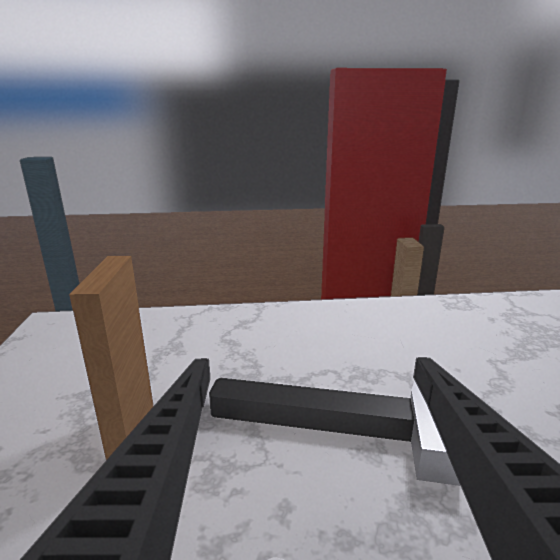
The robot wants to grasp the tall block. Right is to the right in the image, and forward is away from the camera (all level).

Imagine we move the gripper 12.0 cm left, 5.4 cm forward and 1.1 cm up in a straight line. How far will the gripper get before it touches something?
All the way
